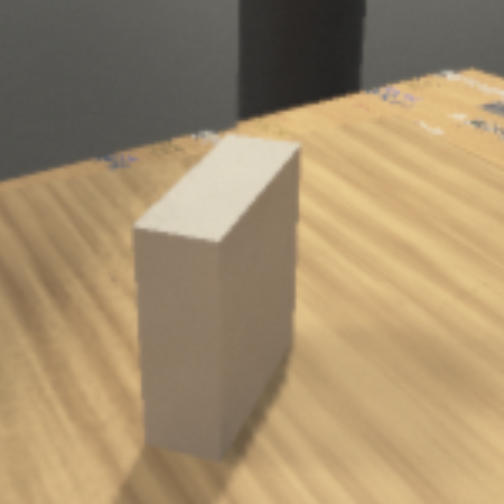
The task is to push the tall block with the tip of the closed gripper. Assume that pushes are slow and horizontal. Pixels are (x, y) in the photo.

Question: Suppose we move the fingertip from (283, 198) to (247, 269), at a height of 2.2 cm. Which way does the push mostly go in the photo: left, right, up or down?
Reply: down

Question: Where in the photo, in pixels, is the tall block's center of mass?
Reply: (224, 290)

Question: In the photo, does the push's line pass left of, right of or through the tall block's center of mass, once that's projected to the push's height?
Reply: Through it

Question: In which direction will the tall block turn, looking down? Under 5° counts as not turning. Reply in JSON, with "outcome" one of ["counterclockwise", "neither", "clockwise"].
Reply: {"outcome": "neither"}
